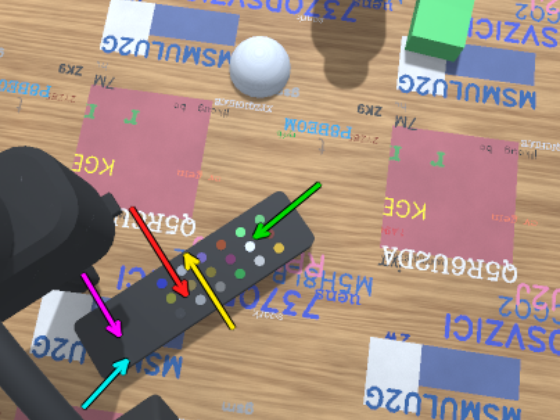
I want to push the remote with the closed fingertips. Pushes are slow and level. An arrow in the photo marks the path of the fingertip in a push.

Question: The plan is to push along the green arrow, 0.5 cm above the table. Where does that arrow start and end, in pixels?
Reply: From [318, 184] to [255, 236]

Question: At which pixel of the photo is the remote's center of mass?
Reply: [198, 282]

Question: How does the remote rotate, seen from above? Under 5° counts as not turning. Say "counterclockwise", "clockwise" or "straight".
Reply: straight
